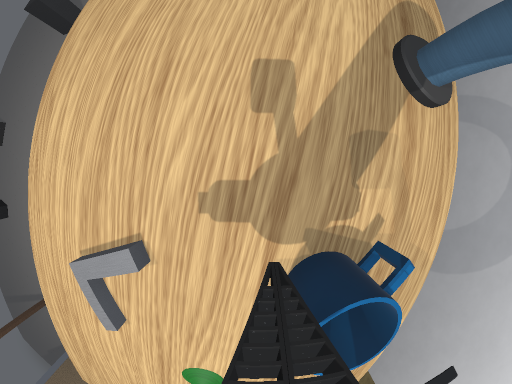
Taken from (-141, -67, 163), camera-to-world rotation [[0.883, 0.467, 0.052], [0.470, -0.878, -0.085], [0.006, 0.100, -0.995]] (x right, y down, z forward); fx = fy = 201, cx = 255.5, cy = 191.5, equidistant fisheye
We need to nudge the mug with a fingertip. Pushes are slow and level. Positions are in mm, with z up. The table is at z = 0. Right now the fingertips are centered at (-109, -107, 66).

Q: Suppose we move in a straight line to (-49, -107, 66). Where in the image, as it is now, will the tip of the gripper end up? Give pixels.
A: (354, 299)

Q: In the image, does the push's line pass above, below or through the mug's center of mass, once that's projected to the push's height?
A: Above it

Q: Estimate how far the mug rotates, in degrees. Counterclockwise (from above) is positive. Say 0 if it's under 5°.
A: -16

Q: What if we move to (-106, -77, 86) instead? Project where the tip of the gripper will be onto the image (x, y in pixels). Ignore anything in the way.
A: (320, 233)

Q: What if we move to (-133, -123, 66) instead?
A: (220, 272)

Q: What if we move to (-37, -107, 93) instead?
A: (384, 327)

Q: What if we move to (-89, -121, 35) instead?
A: (284, 274)
